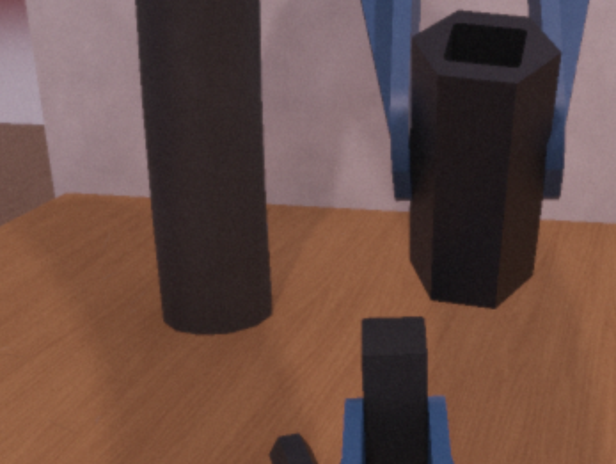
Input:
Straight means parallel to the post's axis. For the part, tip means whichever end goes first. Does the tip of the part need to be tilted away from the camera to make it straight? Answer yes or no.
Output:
no
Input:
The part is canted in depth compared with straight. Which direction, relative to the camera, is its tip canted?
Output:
Away from the camera
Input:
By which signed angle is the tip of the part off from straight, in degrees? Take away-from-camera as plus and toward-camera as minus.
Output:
+11°
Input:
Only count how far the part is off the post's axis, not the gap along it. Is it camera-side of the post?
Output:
No.
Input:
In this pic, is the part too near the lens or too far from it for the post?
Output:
Too far
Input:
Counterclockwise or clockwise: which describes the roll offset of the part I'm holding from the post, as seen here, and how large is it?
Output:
Clockwise, 12°.
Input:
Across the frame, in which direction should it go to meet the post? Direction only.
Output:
left
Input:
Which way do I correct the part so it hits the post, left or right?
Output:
left
